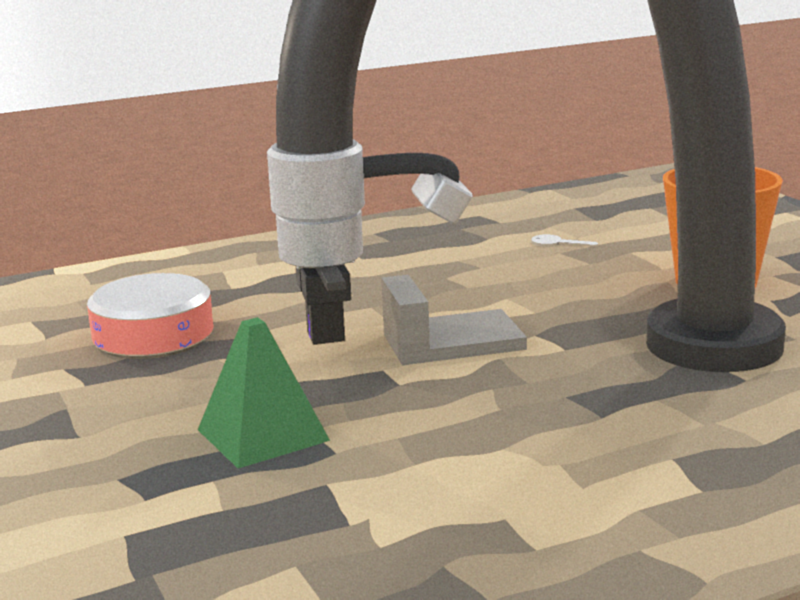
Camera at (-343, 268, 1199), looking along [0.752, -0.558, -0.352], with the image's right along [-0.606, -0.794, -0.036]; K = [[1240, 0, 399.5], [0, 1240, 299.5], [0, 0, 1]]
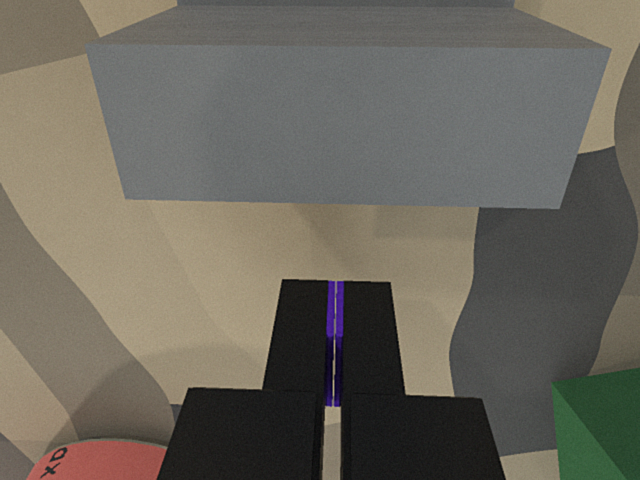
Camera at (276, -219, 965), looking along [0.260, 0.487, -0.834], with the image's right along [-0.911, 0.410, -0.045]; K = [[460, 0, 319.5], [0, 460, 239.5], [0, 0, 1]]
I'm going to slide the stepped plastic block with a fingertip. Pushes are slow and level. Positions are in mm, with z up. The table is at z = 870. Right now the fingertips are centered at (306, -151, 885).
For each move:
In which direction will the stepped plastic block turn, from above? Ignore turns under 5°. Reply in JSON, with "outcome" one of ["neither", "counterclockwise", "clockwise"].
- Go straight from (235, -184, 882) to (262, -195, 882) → {"outcome": "clockwise"}
